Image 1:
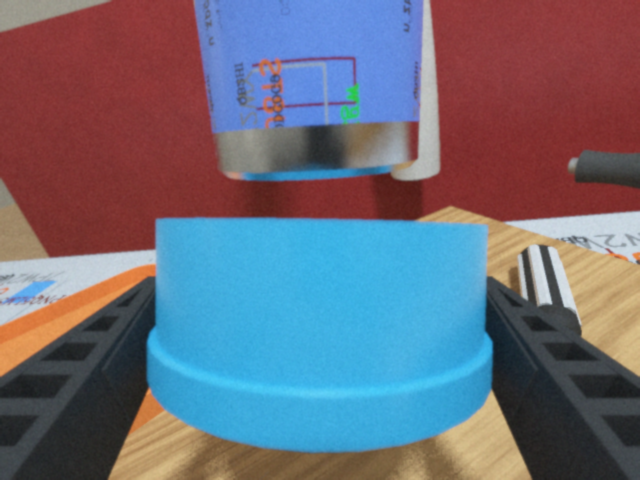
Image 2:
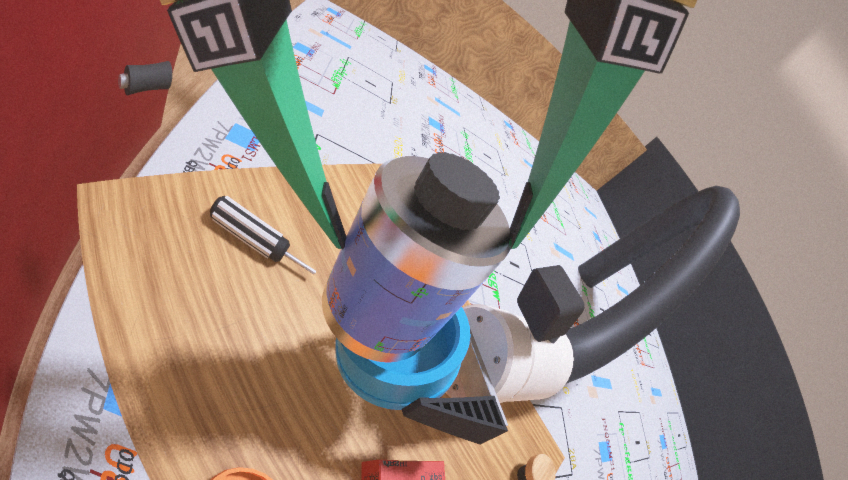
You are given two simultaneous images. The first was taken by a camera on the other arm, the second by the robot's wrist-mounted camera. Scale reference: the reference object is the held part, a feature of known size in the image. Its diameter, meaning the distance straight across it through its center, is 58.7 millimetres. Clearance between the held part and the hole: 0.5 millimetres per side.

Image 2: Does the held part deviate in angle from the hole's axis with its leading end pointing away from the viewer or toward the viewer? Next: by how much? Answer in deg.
2° toward
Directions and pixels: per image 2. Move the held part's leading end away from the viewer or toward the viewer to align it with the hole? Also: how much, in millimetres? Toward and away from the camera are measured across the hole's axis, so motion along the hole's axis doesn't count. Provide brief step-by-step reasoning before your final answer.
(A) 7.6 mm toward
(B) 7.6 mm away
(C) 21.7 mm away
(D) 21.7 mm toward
Image 2: leading end at (376, 311), hole at (404, 324)
Image 1: leading end at (318, 168), hole at (321, 223)
Let g be the gap along the axis, d the offset away from image 2's camera, and s the offset to the right in image 2
s ≈ -16.0 mm
In image 2 it looks 2.6 mm out along the axis: 0.57 g + 0.82 d + 0.06 s = 2.6
In image 1 it looks 16.9 mm out along the axis: 1.0 g + 0.01 d + 0.01 s = 16.9
Solving: g = 17.1 mm, d = -7.6 mm
Answer: B
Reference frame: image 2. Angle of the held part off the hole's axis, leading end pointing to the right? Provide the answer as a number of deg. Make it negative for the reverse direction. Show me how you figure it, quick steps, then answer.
Leading end at (376, 311)
50 mm back along its center line: (418, 248)
If it were straight, that would be at (386, 241)
The difference has a component of 32.8 px to the right
At about 2.42 px/mm, that's 32.8 / 2.42 = 13.6 mm
Its back end leans asin(13.6 / 50) = 16° that way, so its leading end points to the left
Answer: -16
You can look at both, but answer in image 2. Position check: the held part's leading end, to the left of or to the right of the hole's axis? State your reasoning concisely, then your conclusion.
Leading end at (376, 311), hole at (404, 324)
Gap along the axis ≈ 17.2 mm
Pushed straight in, it lands at (374, 329)
Its miss has a component of 28.9 px to the left
Scale that way ≈ 1.81 px/mm
Offset = 28.9 / 1.81 = 16.0 mm
Answer: left
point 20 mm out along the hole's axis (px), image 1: (323, 144)
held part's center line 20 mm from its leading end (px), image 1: (314, 97)
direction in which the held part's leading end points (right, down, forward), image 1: [0.05, 0.95, 0.29]
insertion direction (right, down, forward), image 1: [-0.02, 1.00, 0.03]
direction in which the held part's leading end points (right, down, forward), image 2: [-0.44, 0.66, 0.61]
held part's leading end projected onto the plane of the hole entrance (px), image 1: (317, 224)
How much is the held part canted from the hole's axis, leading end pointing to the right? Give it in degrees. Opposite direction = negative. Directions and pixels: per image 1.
+4
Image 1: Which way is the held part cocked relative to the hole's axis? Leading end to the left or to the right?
right
